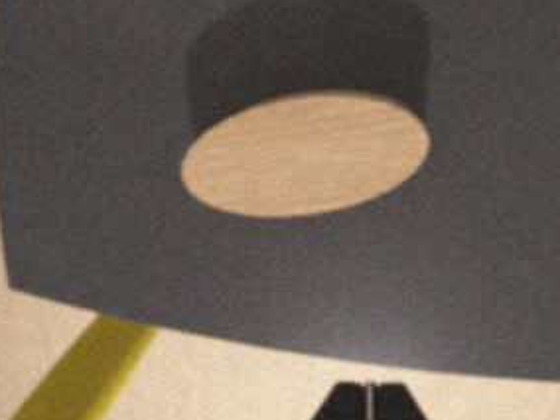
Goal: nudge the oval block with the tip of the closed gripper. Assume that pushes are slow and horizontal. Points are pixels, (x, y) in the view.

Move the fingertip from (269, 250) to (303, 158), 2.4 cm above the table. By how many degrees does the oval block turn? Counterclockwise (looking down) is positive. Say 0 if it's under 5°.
0
